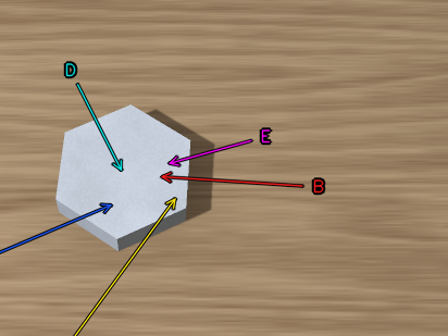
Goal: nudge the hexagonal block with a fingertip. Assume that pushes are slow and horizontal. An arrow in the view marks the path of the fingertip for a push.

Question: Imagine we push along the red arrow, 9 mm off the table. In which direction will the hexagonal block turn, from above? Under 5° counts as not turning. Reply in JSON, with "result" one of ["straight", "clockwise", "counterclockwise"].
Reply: {"result": "straight"}
